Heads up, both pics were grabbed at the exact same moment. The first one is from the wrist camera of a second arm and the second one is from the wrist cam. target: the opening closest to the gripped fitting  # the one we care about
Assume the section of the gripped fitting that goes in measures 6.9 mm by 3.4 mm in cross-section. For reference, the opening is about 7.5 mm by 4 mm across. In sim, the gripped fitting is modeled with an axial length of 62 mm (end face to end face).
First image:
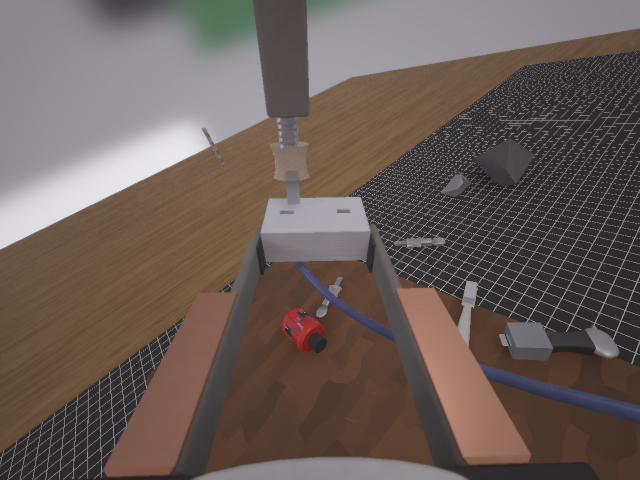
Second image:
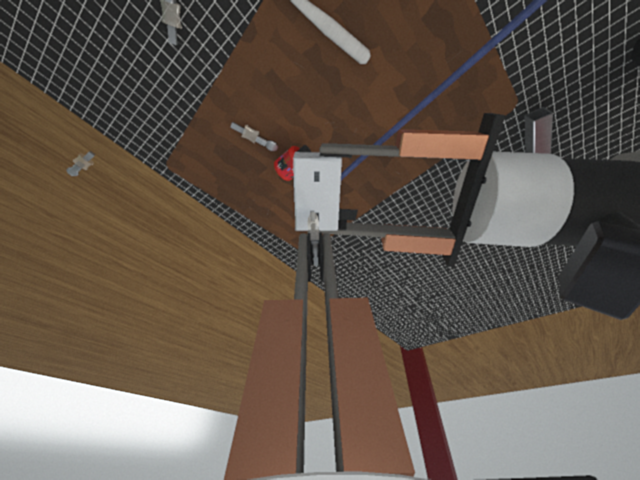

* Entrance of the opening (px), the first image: x=287, y=211
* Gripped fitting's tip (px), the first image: x=294, y=202
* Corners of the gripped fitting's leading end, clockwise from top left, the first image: x=288, y=201, x=300, y=200, x=300, y=204, x=287, y=204
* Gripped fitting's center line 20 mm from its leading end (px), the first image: x=291, y=169
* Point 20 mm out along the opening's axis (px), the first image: x=283, y=179
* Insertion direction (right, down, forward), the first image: [0.00, 0.77, 0.64]
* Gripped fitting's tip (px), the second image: x=312, y=214
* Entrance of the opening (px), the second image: x=316, y=217
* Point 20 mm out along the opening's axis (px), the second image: x=316, y=229
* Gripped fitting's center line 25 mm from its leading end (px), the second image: x=313, y=229
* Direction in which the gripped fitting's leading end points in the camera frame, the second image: [-0.06, -0.50, 0.86]
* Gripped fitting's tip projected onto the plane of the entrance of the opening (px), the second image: x=312, y=212
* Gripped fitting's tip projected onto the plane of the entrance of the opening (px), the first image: x=294, y=208
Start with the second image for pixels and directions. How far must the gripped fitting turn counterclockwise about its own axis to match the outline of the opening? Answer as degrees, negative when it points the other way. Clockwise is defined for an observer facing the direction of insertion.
-1
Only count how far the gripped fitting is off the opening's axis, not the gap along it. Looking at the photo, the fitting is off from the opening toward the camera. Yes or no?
Yes
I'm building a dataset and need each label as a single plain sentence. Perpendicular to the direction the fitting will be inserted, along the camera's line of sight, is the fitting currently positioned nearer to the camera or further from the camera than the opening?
It is positioned nearer to the camera.
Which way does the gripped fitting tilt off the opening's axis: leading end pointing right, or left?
Left
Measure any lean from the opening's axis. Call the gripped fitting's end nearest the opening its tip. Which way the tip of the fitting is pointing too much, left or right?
It points too much to the left.
